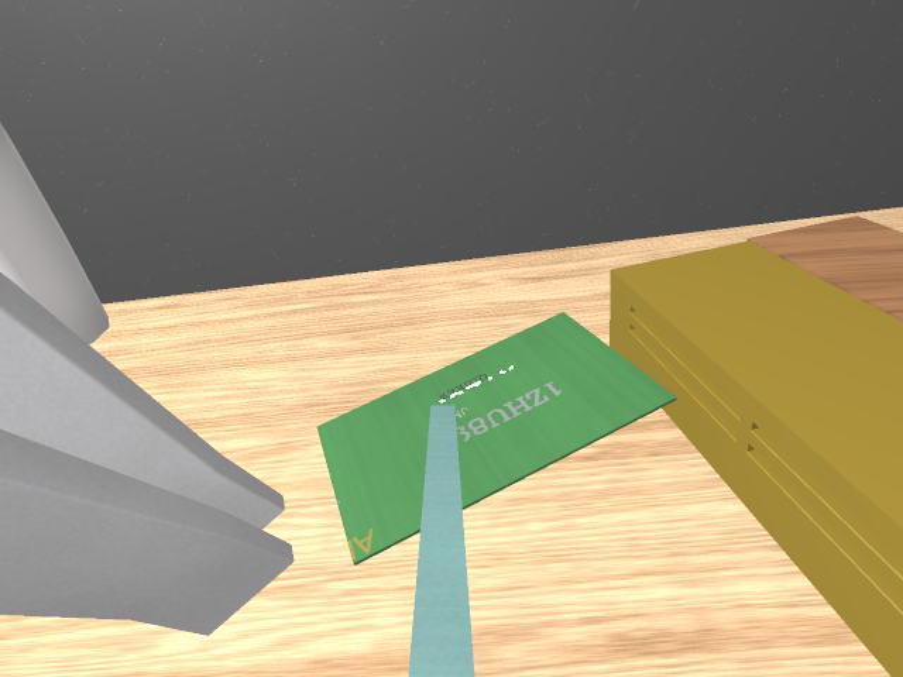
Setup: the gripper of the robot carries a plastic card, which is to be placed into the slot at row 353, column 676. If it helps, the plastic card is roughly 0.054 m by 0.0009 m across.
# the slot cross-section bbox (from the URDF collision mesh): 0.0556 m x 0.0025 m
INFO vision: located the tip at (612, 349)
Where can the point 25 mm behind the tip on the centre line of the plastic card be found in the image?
(536, 386)

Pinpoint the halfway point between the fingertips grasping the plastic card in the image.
(442, 422)

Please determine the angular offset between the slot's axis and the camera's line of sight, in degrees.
64

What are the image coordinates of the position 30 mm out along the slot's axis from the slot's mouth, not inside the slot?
(570, 377)

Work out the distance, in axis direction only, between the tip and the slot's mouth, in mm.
13.6

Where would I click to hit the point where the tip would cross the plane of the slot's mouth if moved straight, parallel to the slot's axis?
(657, 339)

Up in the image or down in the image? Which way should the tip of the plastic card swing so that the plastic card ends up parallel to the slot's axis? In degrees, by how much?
13° down

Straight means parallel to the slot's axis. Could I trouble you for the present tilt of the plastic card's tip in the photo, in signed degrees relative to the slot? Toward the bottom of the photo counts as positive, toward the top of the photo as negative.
-13°

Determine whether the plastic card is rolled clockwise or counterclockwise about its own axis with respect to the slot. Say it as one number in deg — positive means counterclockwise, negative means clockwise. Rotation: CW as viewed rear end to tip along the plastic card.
0

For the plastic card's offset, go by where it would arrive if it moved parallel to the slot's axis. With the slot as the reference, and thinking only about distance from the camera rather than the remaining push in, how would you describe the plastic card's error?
Further from the camera than the target

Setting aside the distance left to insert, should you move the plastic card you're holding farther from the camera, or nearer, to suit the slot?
Nearer

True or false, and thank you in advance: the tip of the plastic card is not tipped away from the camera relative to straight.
False

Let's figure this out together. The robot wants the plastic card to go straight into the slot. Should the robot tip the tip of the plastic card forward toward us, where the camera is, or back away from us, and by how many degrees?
Forward toward us, 3 degrees.
